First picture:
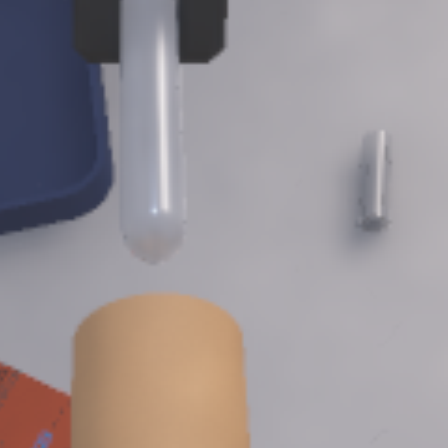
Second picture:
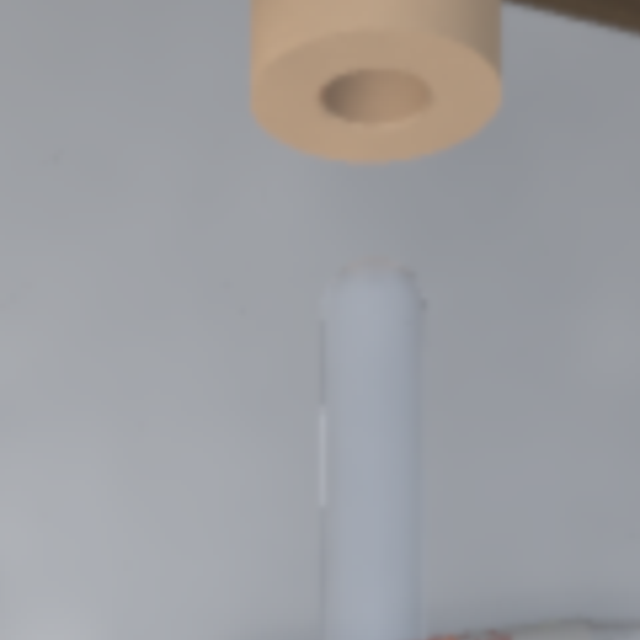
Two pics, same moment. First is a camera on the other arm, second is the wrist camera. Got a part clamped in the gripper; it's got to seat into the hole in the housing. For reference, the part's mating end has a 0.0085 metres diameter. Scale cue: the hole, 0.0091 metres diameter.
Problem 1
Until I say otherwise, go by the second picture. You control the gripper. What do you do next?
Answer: It's lined up and straight, so guide it straight in.
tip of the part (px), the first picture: (155, 255)
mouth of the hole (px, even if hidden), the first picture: (157, 345)
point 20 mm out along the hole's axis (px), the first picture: (154, 218)
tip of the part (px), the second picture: (373, 262)
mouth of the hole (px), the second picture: (375, 101)
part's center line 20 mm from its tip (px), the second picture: (372, 499)
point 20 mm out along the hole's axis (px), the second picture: (373, 334)
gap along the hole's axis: 13.9 mm
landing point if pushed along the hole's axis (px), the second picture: (375, 101)
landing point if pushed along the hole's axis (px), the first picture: (157, 345)
